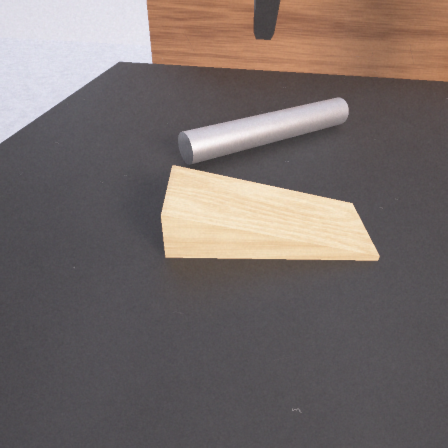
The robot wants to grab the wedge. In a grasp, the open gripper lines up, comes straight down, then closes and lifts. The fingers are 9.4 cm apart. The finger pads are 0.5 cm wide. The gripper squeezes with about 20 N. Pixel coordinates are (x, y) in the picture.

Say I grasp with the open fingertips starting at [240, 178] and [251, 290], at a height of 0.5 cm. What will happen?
It's held firmly, and lifts cleanly.
